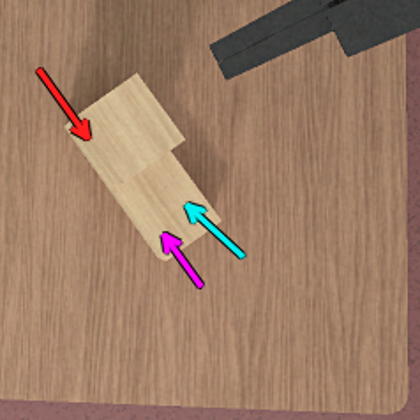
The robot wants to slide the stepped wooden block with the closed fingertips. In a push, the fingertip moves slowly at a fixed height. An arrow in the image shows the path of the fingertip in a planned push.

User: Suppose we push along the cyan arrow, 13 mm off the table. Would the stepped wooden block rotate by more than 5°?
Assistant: No.
